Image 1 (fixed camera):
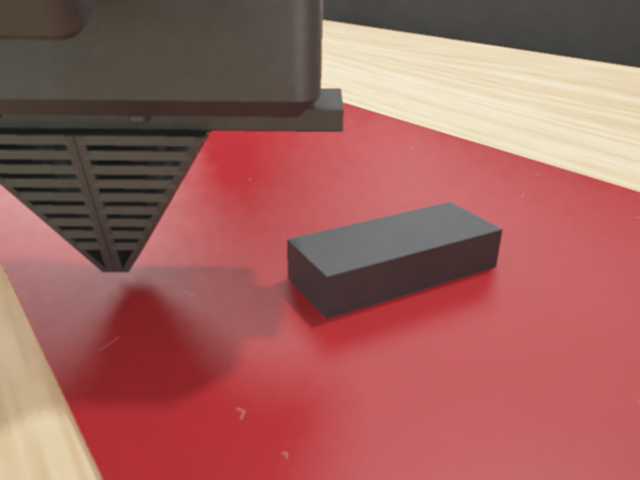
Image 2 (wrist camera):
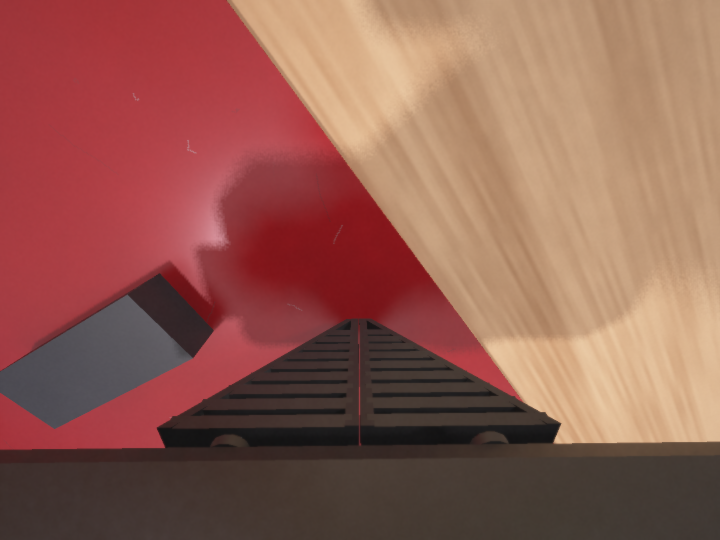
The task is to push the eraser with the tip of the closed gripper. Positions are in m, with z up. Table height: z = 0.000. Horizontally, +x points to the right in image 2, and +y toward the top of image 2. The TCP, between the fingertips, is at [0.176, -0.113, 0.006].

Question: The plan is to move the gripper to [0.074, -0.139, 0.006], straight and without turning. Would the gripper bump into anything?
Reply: Yes.
